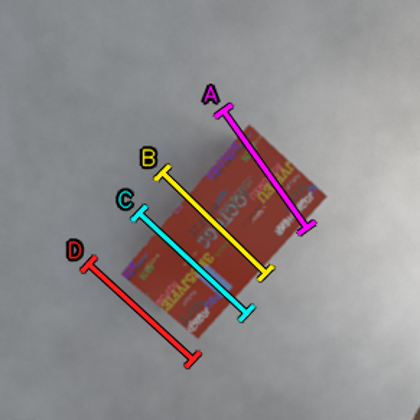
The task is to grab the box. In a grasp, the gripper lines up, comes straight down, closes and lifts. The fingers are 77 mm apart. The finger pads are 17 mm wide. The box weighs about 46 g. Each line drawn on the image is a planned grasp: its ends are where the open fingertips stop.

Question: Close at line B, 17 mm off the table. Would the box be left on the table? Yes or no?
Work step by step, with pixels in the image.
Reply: Open fingertips: (162, 172) and (265, 273)
Way in: clear.
The fingers overlap it by 23 mm from their tips.
Width at the pads: 50 mm
Once gripped, the pads press on it head-on.
Weight: about 46 g
Center of mass: (218, 232), 2 mm horizontally from the middle of where it's gripped
The pads can hold that.
Answer: No
